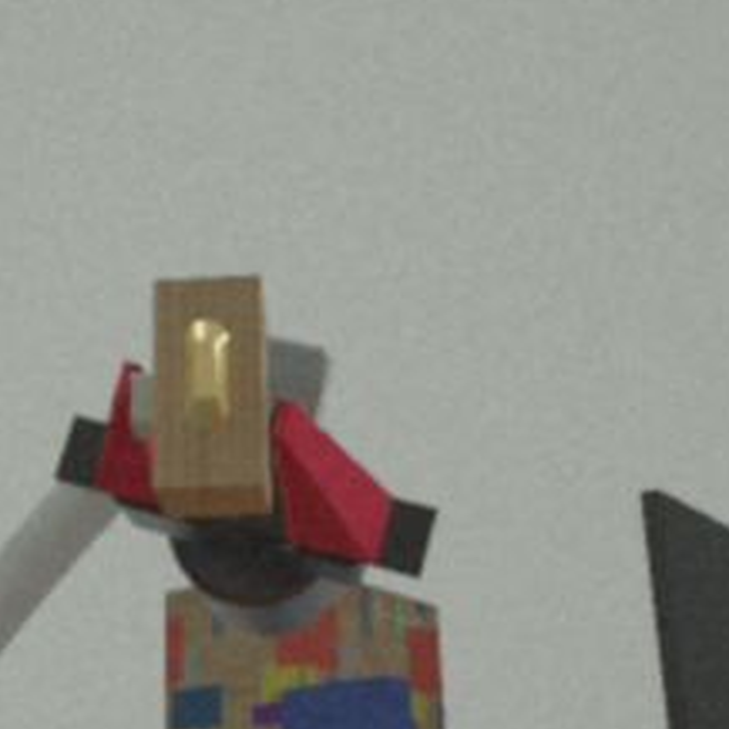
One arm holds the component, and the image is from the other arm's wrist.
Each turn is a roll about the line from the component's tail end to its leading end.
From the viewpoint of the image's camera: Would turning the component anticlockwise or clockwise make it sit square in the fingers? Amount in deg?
Clockwise, 17°
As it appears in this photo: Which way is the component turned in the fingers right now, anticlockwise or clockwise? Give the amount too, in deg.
Anticlockwise, 17°
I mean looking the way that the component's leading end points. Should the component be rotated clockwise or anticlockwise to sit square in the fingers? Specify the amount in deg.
Anticlockwise, 17°
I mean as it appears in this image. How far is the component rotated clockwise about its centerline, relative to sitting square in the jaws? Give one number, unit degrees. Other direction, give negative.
-17
